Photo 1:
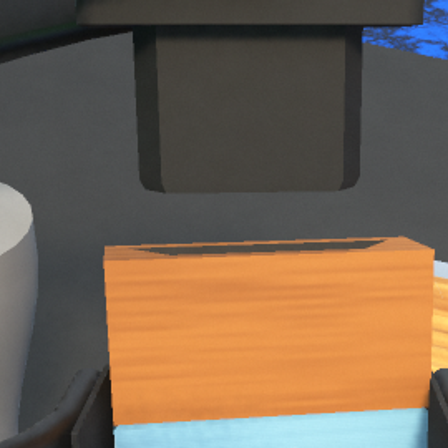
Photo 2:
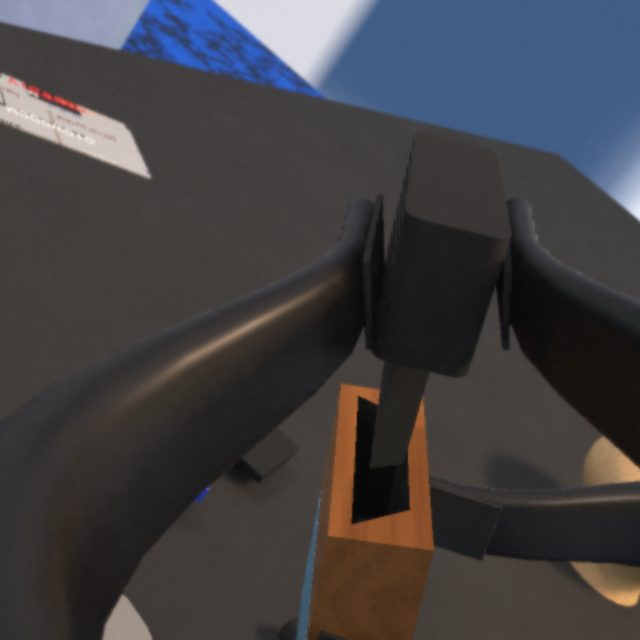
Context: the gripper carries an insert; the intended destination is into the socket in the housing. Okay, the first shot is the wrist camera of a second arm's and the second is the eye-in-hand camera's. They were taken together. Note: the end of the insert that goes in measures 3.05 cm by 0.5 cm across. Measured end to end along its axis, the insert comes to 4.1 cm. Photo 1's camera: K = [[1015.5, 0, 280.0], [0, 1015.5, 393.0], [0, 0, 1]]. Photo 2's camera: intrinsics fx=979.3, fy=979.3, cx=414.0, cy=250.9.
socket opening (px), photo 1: [264, 247]
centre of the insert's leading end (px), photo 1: [251, 190]
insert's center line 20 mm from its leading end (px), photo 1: [250, 34]
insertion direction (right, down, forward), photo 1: [0.01, 0.96, 0.27]
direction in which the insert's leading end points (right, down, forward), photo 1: [0.00, 0.95, 0.31]
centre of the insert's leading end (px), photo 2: [390, 420]
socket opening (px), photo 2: [381, 456]
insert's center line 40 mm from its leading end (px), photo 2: [454, 187]
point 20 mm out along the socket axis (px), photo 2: [404, 349]
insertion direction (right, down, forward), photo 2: [-0.19, 0.92, 0.35]
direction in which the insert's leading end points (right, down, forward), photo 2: [-0.24, 0.91, 0.35]
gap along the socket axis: 0.8 cm
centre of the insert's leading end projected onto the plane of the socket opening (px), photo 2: [381, 462]
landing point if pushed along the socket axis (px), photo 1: [253, 248]

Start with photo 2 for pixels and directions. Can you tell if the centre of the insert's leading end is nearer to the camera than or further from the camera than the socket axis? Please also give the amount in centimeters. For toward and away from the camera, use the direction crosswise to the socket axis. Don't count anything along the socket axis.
nearer, 0.2 cm

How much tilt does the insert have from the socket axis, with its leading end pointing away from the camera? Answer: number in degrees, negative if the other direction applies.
-1

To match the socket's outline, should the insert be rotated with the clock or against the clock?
against

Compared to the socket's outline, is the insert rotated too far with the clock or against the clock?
with

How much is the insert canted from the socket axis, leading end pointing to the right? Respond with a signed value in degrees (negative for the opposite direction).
-3

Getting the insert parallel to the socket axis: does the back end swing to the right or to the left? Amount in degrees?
left, 3°
